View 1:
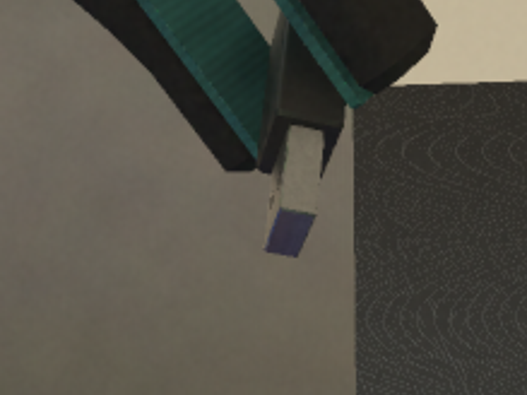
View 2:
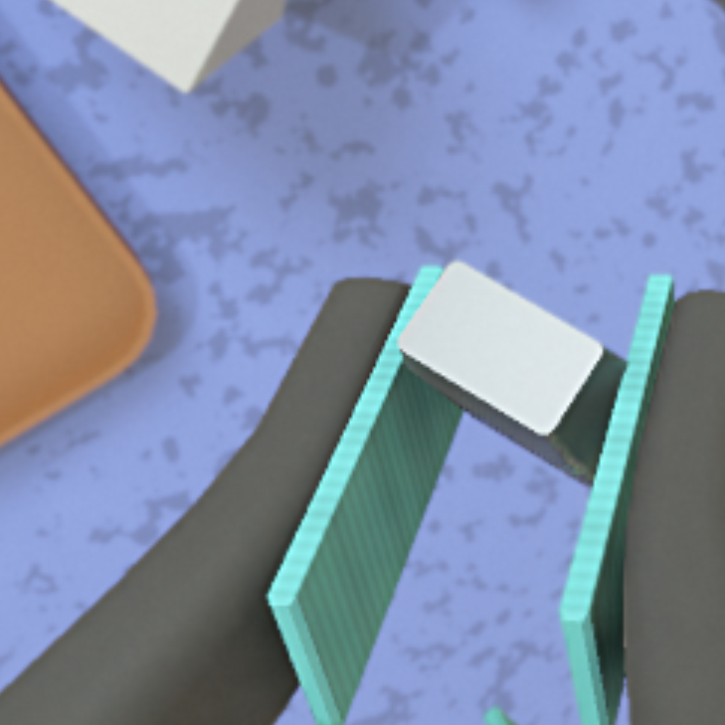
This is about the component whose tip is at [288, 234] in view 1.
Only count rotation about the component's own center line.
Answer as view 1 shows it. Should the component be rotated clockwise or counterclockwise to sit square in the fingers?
Clockwise
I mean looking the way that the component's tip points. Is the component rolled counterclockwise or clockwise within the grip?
Clockwise
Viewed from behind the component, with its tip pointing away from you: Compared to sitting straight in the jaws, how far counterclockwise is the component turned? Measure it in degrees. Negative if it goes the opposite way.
-28
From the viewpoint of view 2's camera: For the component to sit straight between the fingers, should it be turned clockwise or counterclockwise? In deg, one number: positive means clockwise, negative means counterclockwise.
-28
